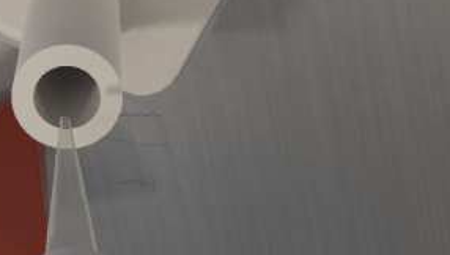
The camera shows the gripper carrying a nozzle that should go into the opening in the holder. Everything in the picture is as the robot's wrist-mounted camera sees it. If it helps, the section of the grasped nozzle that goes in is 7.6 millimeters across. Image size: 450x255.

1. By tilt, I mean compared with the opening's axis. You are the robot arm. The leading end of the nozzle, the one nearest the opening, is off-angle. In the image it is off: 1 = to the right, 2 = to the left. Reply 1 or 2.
2
